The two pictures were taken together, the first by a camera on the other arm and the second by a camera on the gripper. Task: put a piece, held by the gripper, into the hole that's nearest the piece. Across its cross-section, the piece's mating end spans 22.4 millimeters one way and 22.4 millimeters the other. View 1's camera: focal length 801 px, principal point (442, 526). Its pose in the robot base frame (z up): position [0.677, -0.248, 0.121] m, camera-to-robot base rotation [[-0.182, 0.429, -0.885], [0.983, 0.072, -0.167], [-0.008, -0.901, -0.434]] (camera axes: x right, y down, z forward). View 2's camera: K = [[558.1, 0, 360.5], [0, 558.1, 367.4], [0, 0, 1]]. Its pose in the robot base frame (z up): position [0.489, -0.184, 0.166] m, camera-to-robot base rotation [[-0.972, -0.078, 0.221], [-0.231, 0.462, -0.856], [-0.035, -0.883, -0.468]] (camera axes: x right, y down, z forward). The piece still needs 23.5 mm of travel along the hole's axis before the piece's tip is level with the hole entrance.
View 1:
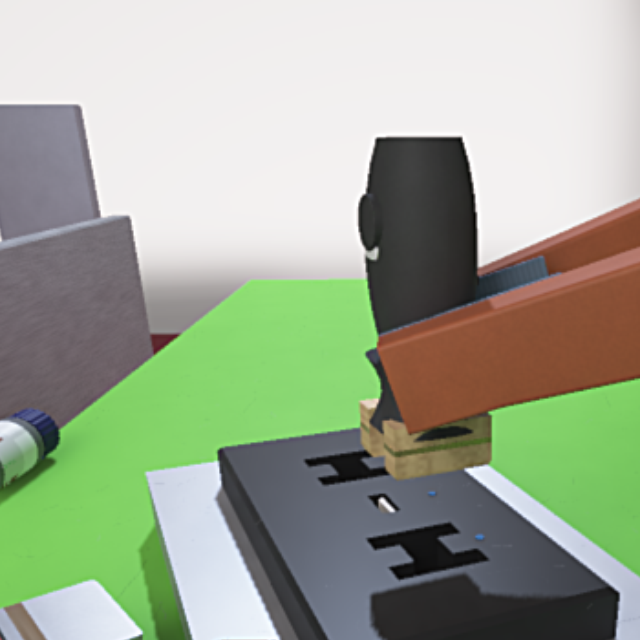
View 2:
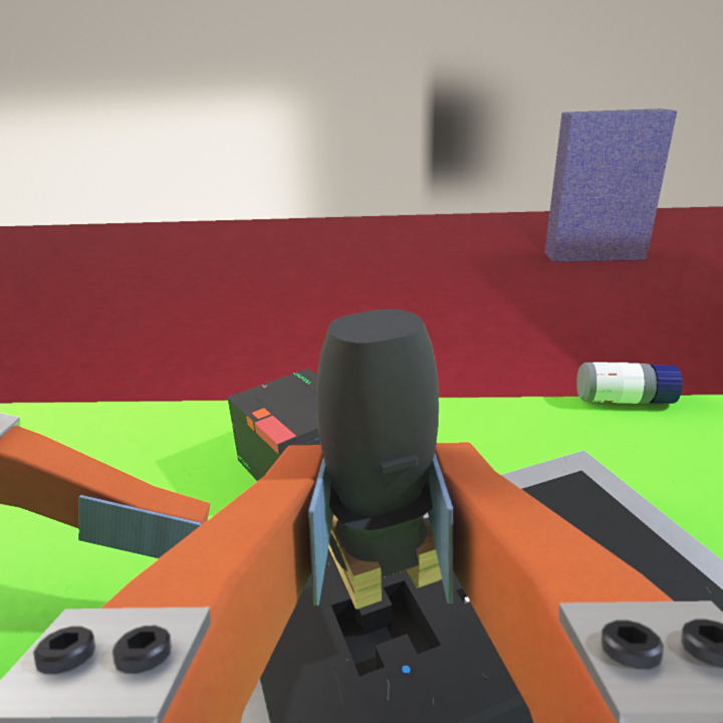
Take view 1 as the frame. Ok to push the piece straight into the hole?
Yes. It's lined up and straight, so guide it straight in.

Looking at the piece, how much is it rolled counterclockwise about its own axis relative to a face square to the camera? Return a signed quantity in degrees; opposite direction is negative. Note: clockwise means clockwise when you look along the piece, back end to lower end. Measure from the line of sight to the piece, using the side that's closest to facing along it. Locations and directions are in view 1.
+22

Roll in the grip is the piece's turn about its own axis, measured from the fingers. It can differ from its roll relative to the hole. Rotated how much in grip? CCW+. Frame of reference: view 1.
+22°

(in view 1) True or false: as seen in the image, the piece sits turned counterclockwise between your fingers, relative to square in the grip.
True
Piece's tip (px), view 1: (424, 456)
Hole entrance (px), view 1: (426, 549)
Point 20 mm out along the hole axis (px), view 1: (424, 471)
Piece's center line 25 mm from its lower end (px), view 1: (422, 346)
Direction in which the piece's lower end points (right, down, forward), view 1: [0.01, 0.90, 0.43]
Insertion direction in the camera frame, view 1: [0.01, 0.90, 0.43]
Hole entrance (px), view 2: (383, 624)
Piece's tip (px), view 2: (381, 562)
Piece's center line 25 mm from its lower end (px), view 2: (380, 484)
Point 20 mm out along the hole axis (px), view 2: (382, 571)
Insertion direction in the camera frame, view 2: [0.04, 0.88, 0.47]
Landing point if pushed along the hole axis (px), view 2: (383, 624)
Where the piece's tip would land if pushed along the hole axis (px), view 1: (426, 549)
